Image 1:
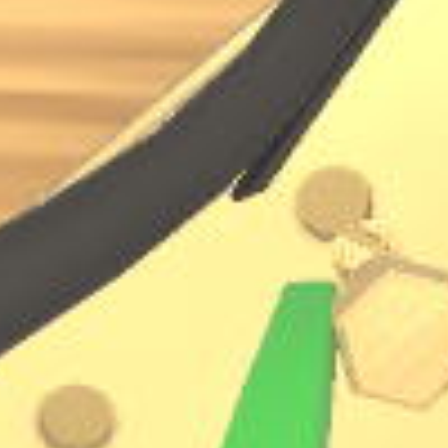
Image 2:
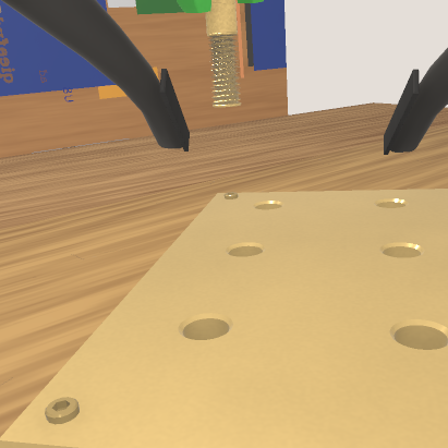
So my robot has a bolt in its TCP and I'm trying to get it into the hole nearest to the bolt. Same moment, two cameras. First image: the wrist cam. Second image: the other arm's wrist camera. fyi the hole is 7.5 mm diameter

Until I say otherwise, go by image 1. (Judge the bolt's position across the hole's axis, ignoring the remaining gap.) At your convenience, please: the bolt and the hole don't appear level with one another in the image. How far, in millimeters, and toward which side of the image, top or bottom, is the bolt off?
Toward the top, 2.9 mm

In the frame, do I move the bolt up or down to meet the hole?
down

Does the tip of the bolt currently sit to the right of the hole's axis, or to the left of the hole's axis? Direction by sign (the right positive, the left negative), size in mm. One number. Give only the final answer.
0.2

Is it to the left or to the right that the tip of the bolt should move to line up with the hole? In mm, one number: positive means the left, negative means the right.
0.2

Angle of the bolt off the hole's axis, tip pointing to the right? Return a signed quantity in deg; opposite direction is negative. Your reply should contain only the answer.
-1

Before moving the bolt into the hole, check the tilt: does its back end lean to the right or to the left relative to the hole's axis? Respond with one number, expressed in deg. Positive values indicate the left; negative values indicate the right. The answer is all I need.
-1

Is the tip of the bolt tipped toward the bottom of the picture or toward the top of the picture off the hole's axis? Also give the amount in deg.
0°

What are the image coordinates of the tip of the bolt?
(365, 252)

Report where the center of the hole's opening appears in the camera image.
(336, 208)

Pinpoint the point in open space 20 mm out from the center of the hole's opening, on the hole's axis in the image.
(353, 257)

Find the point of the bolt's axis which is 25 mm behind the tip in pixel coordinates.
(404, 334)

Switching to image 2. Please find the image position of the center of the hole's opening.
(245, 249)

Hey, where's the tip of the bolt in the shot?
(226, 105)

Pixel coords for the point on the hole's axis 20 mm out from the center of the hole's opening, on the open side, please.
(238, 157)

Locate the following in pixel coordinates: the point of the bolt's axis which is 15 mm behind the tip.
(221, 22)

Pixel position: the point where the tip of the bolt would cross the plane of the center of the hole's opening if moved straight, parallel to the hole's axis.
(237, 245)

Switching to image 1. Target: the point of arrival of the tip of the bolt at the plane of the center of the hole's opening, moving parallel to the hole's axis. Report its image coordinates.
(338, 179)
